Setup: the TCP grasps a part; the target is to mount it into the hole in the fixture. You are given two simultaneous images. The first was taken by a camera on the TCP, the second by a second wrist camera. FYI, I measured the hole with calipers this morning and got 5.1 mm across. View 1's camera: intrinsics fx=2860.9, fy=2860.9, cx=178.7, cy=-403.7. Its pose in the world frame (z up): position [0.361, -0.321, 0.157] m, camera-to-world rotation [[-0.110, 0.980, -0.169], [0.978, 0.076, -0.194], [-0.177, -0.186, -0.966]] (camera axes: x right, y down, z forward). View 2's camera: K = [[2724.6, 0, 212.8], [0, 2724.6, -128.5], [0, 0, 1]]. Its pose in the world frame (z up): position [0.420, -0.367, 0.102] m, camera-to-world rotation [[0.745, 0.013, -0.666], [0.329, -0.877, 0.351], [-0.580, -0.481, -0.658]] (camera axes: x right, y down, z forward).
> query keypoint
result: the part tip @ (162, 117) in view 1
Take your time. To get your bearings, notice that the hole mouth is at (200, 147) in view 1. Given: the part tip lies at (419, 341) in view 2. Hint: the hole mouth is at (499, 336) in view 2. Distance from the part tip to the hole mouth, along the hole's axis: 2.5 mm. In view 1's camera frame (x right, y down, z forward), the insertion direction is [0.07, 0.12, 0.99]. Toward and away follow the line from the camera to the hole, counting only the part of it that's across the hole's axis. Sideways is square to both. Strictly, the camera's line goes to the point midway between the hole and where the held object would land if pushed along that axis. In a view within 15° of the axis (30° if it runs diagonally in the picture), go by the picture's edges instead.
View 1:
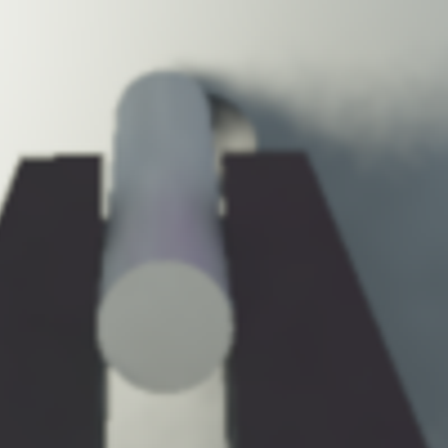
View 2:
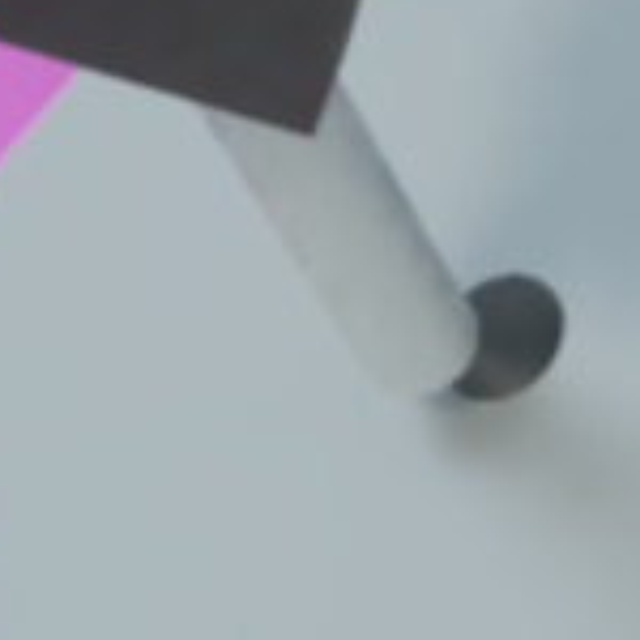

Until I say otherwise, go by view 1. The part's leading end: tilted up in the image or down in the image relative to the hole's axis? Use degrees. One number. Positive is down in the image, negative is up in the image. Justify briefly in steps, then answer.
Leading end at (162, 117)
30 mm back along its center line: (164, 274)
If it were straight, that would be at (101, 169)
The difference has a component of 105.2 px down in the image
At about 29.0 px/mm, that's 105.2 / 29.0 = 3.6 mm
Its back end leans asin(3.6 / 30) = 7° that way, so its leading end points up in the image
Final answer: -7
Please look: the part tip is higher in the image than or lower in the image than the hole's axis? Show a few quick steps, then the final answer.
Leading end at (162, 117), hole at (200, 147)
Gap along the axis ≈ 2.5 mm
Pushed straight in, it lands at (166, 113)
Its miss has a component of 33.9 px up in the image
Scale that way ≈ 21.88 px/mm
Offset = 33.9 / 21.88 = 1.5 mm
Final answer: higher
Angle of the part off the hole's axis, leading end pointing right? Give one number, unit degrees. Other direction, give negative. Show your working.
Leading end at (162, 117)
30 mm back along its center line: (164, 274)
If it were straight, that would be at (101, 169)
The difference has a component of 62.2 px right
At about 28.37 px/mm, that's 62.2 / 28.37 = 2.2 mm
Its back end leans asin(2.2 / 30) = 4° that way, so its leading end points left
Final answer: -4
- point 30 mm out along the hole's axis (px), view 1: (152, 207)
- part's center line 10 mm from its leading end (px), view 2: (322, 181)
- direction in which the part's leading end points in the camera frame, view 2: [0.37, 0.64, 0.68]
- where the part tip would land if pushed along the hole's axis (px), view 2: (450, 374)
